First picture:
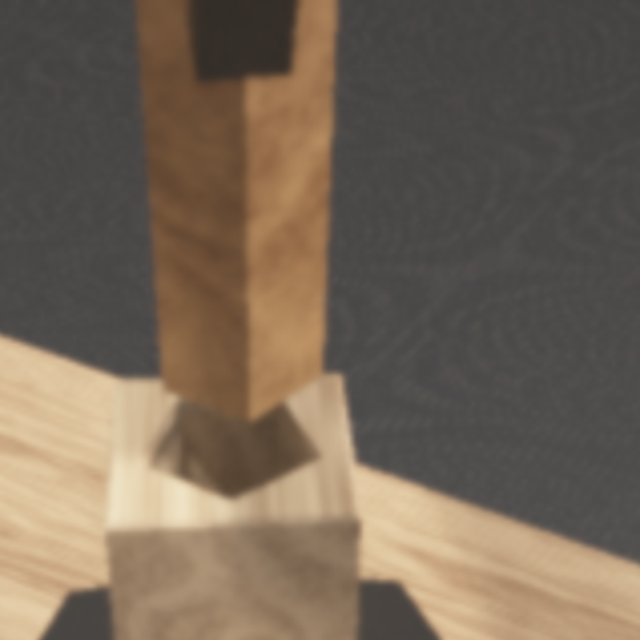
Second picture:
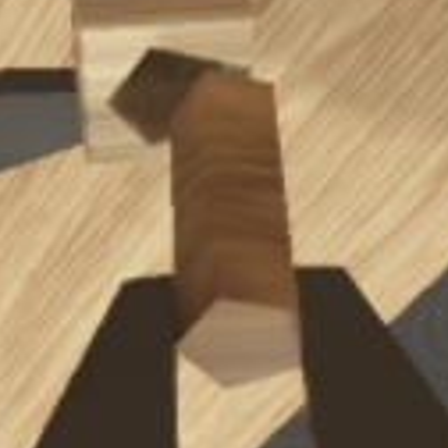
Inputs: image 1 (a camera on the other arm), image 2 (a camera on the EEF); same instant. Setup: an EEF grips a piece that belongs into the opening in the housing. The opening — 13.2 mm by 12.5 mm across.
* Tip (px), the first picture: (239, 367)
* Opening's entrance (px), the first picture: (229, 443)
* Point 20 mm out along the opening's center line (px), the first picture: (222, 206)
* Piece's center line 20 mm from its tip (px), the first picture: (235, 143)
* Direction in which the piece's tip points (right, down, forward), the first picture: [0.03, 0.66, 0.75]
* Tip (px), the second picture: (227, 114)
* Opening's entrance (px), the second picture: (168, 96)
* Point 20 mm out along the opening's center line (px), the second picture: (192, 205)
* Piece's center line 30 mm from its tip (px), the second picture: (239, 292)
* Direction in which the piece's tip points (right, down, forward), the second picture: [-0.03, -0.73, 0.69]
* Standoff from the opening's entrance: 2.8 mm
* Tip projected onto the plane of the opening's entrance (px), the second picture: (223, 100)
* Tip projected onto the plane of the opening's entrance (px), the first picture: (240, 396)
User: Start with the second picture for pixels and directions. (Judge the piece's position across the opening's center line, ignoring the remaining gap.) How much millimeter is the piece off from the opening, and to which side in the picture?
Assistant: 6.2 mm to the right
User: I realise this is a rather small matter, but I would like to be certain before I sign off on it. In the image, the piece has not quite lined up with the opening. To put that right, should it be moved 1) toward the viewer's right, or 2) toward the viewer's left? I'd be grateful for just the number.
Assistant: 2
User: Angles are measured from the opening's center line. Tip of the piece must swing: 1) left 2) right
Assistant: 1
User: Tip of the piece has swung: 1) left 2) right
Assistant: 2
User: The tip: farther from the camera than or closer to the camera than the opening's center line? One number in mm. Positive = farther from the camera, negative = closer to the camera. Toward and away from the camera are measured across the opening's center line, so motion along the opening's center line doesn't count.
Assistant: +2.4
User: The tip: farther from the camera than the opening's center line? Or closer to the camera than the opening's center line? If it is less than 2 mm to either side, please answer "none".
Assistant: Farther
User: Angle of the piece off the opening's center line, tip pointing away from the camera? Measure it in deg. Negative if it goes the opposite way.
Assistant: +1.3
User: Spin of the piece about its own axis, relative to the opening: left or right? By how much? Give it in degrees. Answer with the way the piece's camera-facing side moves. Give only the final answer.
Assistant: Left, 5.1°
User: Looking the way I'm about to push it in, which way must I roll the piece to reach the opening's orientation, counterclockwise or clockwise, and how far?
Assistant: Clockwise, 5.1°.
